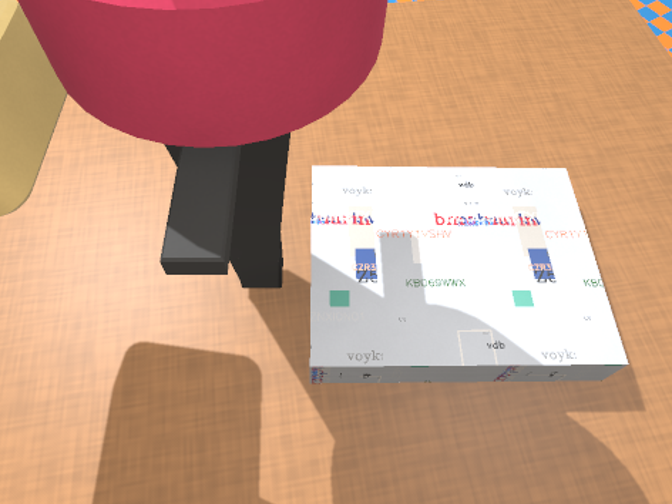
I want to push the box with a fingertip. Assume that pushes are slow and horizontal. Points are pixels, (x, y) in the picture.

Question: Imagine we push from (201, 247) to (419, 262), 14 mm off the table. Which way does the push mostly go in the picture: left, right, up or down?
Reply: right

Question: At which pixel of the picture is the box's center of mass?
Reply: (448, 267)

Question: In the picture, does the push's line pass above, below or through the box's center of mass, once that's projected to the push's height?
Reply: Through it

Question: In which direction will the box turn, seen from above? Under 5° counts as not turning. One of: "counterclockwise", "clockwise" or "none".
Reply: none
